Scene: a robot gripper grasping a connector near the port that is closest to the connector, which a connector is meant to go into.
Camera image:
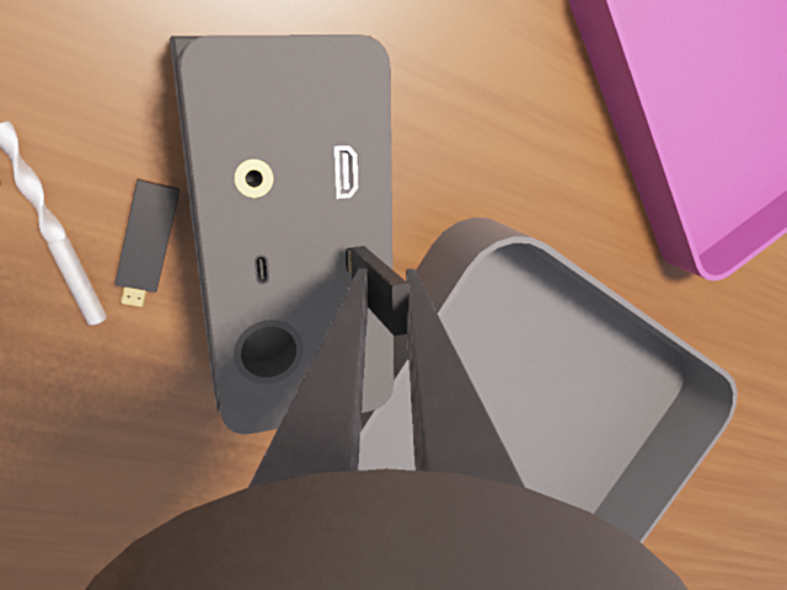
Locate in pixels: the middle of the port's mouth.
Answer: x=349, y=259

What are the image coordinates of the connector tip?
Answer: x=351, y=262

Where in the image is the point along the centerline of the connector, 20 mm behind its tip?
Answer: x=370, y=279

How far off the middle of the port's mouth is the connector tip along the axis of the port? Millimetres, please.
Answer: 3 mm

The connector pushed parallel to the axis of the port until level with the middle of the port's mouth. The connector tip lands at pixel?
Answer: x=349, y=259

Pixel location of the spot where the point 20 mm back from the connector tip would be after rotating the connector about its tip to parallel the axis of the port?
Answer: x=370, y=280

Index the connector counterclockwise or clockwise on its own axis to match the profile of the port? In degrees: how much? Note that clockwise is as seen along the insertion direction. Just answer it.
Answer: 0°

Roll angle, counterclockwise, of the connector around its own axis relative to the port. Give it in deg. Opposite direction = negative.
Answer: 0
